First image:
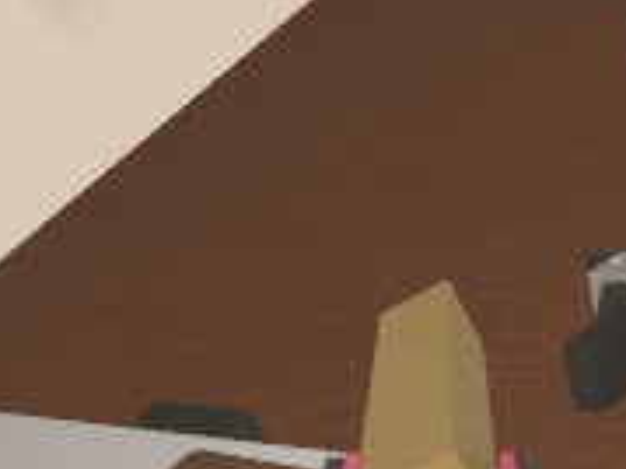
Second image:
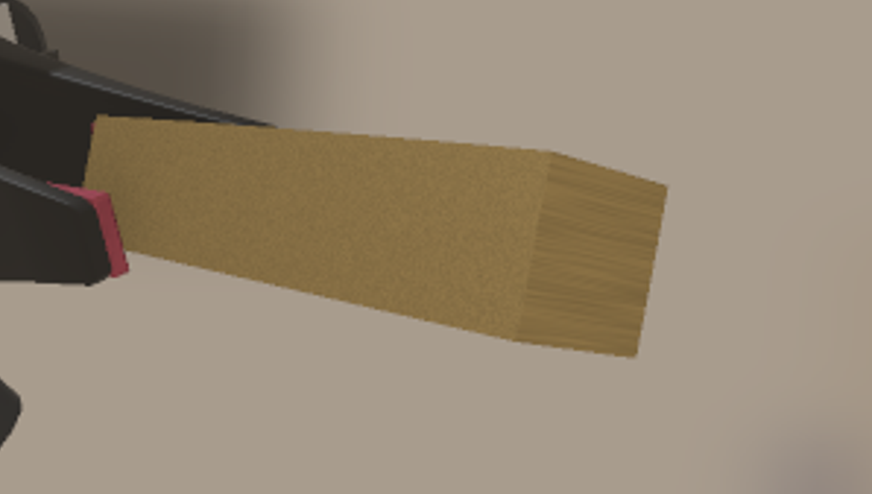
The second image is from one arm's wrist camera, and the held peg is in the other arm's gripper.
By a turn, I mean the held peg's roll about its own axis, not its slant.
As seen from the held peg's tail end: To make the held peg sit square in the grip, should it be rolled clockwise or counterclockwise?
Clockwise
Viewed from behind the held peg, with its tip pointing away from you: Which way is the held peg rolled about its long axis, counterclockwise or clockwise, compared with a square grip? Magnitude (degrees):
Counterclockwise, 28.4°
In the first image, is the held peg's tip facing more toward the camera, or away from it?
Away
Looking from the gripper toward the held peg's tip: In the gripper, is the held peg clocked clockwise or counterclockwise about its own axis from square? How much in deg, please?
Counterclockwise, 28.4°
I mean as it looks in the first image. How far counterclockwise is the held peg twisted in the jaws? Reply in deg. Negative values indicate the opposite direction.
28.4
